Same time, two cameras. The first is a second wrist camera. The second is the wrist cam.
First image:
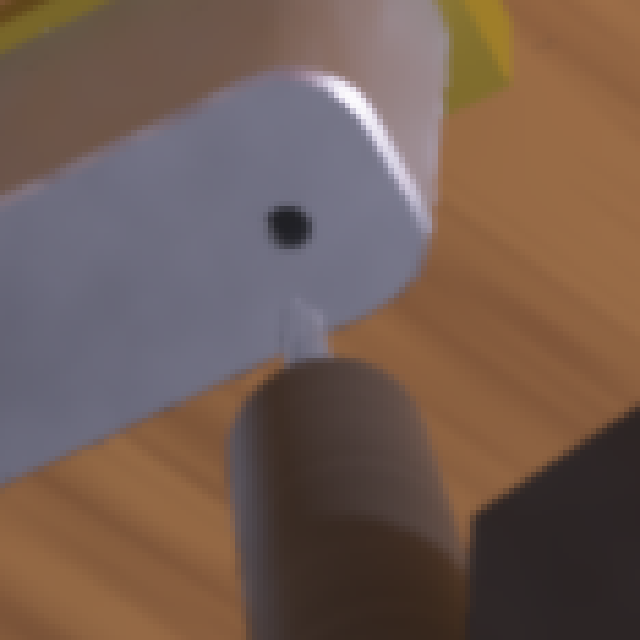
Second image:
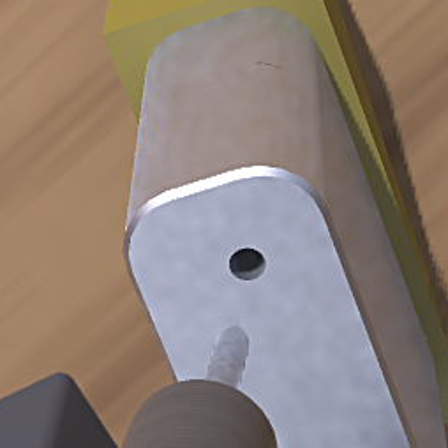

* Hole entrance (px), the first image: [287, 227]
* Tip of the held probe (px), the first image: [295, 304]
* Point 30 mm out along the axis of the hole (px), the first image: [235, 470]
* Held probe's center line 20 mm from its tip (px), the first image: [323, 434]
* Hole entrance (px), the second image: [247, 264]
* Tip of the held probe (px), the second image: [238, 325]
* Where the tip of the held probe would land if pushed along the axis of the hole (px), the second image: [239, 245]
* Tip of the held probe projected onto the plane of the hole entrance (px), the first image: [313, 215]
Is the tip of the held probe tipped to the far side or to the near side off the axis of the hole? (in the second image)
Far side
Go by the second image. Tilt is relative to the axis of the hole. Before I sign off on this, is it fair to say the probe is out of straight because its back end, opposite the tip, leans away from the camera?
No
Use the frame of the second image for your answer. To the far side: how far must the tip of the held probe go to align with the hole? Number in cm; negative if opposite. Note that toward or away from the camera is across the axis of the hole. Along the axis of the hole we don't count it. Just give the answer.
0.16
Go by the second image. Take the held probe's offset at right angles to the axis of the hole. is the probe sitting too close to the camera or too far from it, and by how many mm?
too close to the camera, 1.6 mm
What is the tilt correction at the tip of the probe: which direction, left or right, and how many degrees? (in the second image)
Left, 5.5°
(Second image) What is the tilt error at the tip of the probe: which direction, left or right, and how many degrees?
Right, 5.5°
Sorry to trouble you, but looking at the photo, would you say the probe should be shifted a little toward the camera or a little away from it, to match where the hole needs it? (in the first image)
away
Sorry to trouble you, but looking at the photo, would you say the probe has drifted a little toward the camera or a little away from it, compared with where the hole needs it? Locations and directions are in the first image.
toward
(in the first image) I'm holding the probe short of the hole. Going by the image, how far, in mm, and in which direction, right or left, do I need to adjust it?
1.4 mm, left
